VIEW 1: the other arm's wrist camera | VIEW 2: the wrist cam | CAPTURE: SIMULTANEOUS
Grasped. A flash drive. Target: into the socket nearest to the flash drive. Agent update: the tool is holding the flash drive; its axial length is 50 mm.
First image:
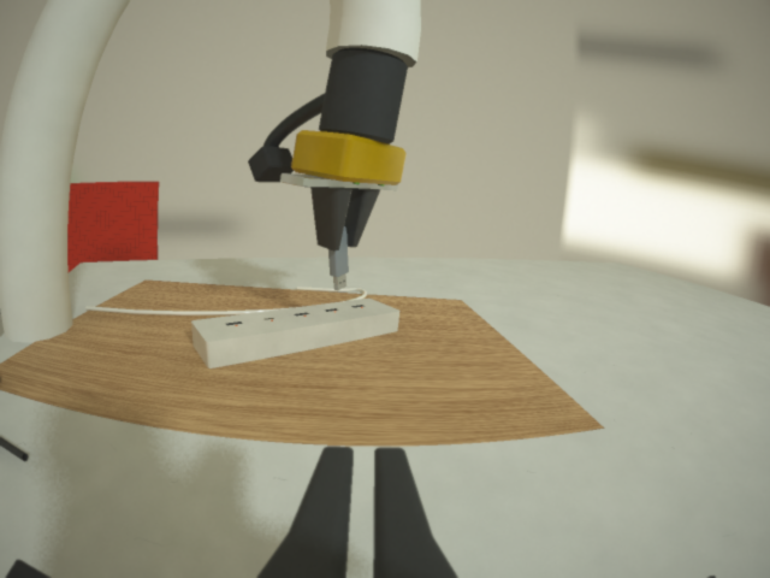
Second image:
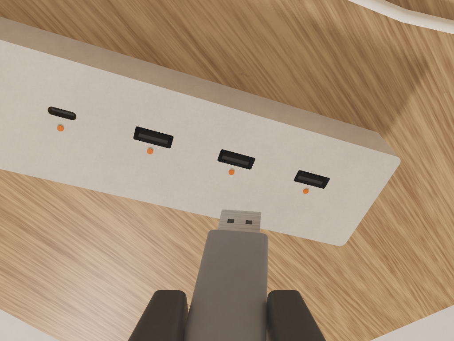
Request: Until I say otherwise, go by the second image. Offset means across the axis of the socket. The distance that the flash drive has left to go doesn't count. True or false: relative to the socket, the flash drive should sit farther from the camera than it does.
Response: False

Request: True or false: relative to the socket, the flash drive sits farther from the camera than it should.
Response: True

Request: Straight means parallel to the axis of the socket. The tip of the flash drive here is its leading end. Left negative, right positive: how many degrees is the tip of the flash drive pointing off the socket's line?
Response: 8.3°

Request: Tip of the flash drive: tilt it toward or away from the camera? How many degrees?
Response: Toward, 4.1°

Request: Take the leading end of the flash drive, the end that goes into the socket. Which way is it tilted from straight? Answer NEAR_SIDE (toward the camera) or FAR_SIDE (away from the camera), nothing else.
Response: FAR_SIDE

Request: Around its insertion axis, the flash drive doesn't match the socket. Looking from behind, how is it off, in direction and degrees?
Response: Counter-clockwise by 18.5°

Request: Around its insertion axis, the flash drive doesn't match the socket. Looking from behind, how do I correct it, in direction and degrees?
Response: Clockwise by 18.5°
